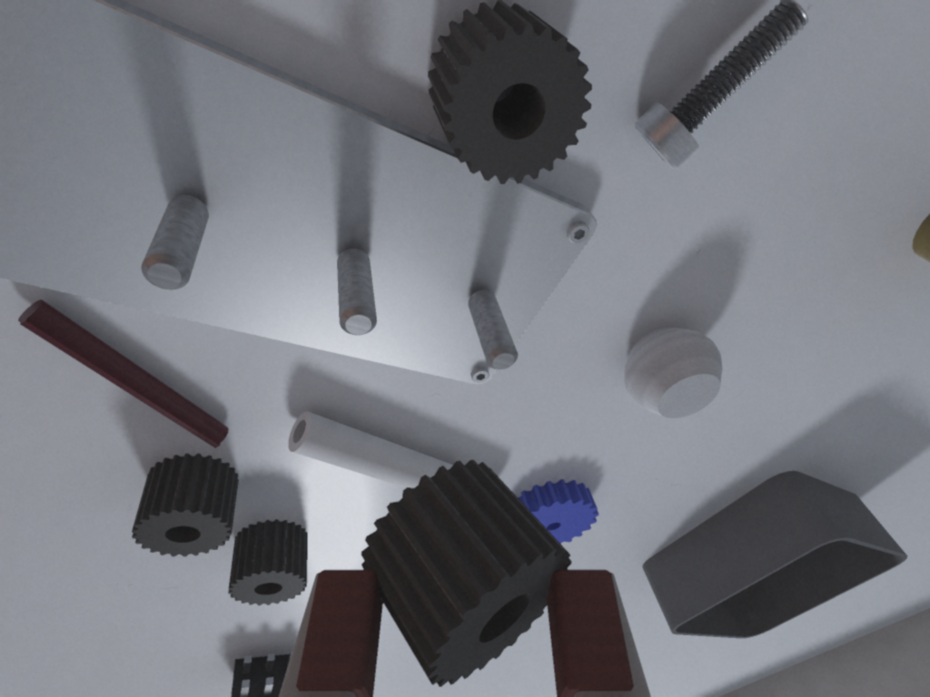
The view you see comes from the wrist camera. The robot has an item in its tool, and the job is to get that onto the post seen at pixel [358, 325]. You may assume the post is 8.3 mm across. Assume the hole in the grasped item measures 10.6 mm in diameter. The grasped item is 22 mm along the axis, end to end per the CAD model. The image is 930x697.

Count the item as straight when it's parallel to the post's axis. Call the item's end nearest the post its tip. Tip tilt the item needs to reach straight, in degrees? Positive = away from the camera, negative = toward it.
-3°
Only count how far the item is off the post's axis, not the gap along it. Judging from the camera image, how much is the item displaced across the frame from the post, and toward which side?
9.7 mm toward the right
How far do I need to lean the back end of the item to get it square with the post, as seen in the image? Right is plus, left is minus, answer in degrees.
-24°
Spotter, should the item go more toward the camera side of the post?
Yes
